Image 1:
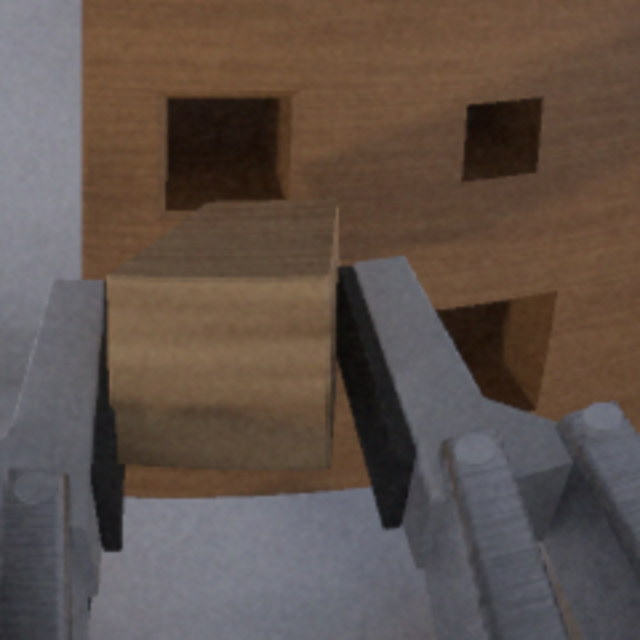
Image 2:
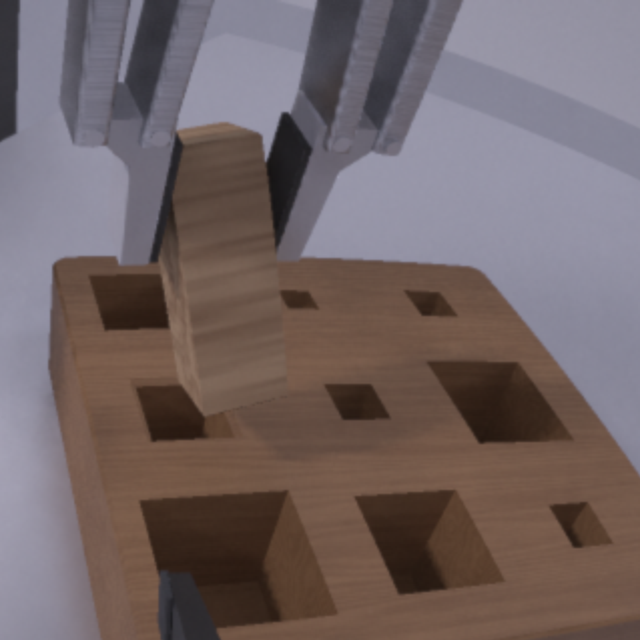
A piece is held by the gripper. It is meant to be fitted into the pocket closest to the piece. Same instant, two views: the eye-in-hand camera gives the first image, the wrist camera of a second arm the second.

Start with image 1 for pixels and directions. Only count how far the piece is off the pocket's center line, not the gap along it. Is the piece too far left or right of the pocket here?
right
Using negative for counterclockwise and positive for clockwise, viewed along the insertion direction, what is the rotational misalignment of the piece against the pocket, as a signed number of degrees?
-3°
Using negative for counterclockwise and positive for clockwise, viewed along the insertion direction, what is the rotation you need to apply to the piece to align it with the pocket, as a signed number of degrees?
+3°
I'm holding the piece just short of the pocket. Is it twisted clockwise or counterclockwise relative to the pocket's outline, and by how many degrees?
Counterclockwise, 3 degrees.
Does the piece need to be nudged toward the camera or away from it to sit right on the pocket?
Toward it
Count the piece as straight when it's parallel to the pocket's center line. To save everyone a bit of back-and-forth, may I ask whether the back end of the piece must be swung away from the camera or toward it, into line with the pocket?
Away
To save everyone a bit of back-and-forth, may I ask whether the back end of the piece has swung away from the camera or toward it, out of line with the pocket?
Toward
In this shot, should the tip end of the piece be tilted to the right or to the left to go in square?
It should be tilted to the left.
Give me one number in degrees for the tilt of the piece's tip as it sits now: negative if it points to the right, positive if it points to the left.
-8°
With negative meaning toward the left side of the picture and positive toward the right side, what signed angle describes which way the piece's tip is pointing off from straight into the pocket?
+8°
